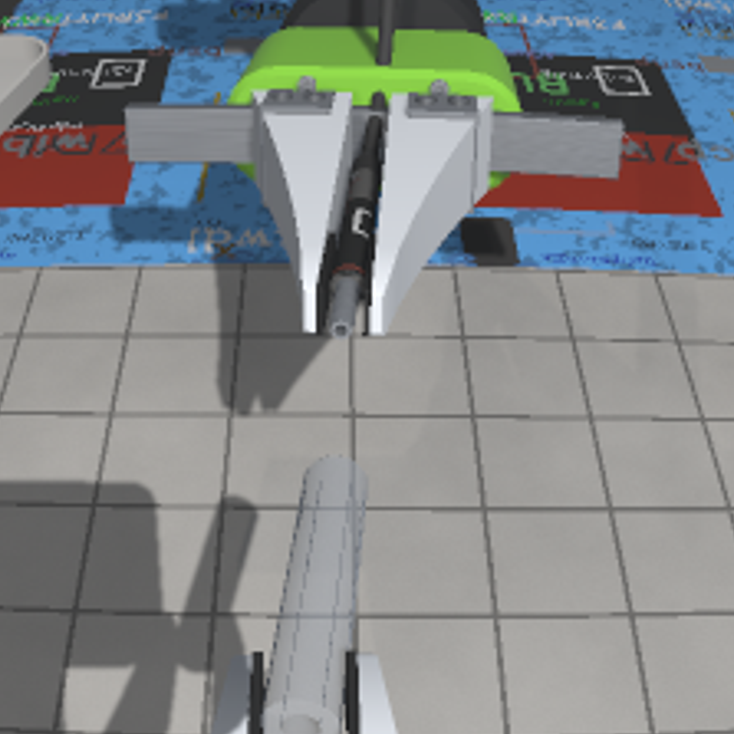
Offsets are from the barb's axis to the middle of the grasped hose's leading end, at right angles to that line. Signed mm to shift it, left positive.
2.8 mm
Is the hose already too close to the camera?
No
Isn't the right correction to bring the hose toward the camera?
Yes
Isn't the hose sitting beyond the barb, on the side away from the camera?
Yes
